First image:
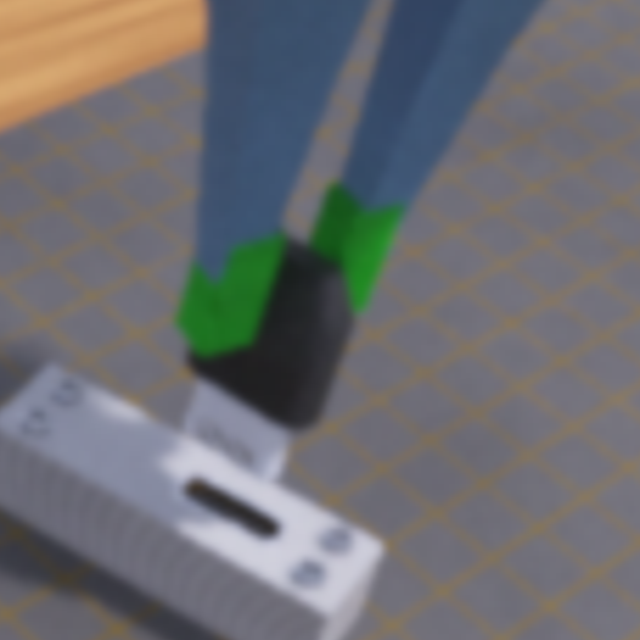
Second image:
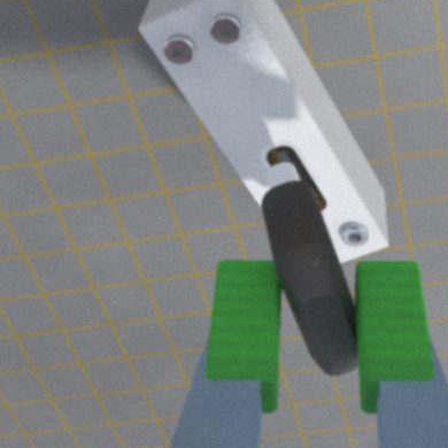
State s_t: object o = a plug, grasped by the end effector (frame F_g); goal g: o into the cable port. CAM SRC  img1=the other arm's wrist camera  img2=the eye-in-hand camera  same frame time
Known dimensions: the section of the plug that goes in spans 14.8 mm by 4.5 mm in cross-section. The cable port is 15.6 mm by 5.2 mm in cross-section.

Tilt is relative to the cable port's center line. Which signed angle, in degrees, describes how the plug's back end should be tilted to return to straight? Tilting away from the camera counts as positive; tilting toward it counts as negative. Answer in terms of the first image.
-13°
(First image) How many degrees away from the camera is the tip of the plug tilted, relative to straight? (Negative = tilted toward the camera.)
-13°
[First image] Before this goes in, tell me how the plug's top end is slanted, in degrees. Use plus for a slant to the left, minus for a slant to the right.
-3°
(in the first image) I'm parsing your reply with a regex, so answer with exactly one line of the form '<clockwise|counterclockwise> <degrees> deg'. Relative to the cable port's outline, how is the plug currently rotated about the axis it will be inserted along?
clockwise 10 deg
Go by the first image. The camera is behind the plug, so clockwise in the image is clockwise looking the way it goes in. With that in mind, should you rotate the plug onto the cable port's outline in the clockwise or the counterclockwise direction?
Rotate it in the counterclockwise direction.
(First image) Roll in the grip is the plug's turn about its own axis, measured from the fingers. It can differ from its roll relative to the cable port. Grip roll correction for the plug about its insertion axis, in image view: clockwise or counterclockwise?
clockwise
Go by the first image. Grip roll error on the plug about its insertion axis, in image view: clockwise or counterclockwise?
counterclockwise
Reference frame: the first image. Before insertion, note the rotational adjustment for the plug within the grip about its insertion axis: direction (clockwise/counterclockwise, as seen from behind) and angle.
Clockwise, 18°
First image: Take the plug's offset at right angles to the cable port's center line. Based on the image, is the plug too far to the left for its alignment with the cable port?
Yes
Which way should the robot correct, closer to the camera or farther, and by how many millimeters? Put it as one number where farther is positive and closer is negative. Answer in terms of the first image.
-1.7 mm
